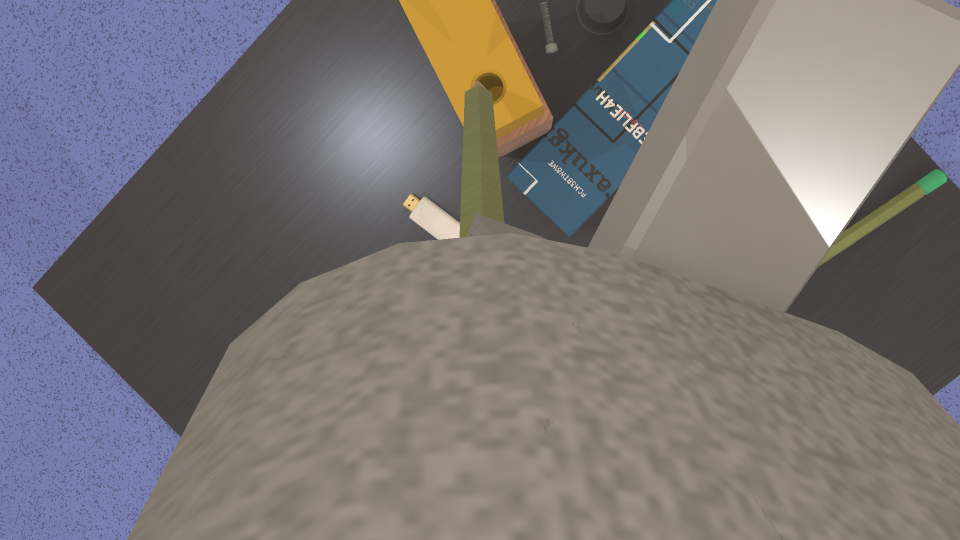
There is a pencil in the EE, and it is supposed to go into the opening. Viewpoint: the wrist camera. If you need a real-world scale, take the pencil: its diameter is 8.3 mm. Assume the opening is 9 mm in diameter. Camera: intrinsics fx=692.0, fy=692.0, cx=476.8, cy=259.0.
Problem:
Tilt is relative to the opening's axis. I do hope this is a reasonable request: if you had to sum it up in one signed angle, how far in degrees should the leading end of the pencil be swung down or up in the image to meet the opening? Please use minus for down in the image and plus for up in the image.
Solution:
-20°

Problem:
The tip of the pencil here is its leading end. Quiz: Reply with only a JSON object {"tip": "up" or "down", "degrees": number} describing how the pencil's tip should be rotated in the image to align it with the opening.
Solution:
{"tip": "down", "degrees": 20}

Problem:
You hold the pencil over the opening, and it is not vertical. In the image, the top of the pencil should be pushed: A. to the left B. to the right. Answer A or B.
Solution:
A

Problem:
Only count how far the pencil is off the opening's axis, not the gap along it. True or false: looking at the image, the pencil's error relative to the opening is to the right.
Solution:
False

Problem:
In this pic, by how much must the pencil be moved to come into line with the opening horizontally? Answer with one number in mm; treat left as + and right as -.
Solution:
-2 mm

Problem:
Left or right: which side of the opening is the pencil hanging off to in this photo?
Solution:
left
